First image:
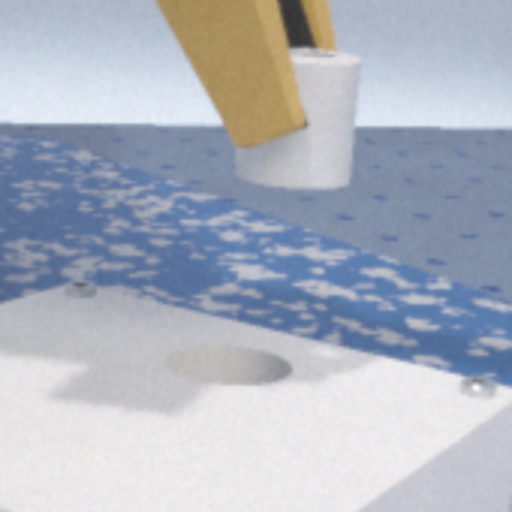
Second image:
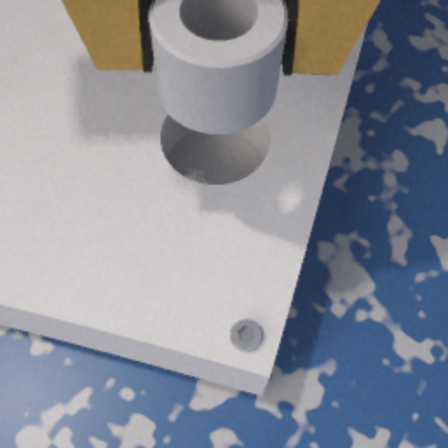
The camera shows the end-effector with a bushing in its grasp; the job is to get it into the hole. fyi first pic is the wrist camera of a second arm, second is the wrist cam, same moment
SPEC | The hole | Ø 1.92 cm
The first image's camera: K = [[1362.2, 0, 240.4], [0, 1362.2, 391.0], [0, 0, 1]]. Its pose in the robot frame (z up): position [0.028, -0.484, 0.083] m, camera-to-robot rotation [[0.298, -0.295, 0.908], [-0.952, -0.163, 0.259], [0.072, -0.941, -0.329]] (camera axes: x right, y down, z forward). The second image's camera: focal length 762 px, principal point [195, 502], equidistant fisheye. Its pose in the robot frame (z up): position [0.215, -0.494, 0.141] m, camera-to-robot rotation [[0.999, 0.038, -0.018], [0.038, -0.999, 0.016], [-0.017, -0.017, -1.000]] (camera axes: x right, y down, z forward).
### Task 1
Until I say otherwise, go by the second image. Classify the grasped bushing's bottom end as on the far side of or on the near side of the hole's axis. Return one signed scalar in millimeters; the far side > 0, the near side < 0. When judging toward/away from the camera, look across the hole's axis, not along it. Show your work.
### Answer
The second image: lower end at [217, 84], hole at [215, 136]
The first image: lower end at [291, 177], hole at [228, 364]
Let g be the gap along the axis, d the offset away from the second image's camera, and s the offset to the right in the second image
s ≈ 0.2 mm
In the second image it looks 7.5 mm out along the axis: 0.48 g + 0.88 d = 7.5
In the first image it looks 27.1 mm out along the axis: 0.95 g + 0.08 d + 0.3 s = 27.1
Solving: g = 29.1 mm, d = -7.3 mm
Answer: -7.3
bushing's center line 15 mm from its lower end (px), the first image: [301, 69]
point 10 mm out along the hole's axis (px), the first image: [233, 300]
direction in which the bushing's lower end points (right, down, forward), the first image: [-0.07, 0.94, 0.33]
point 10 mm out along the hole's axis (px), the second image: [215, 108]
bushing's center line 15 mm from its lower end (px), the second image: [218, 21]
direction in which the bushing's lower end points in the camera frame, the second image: [0.02, 0.02, 1.00]
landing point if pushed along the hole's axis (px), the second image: [215, 172]
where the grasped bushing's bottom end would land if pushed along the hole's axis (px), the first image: [275, 371]

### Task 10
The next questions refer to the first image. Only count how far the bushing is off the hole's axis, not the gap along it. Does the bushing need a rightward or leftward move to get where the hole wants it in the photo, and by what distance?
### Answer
Leftward, 7.0 mm
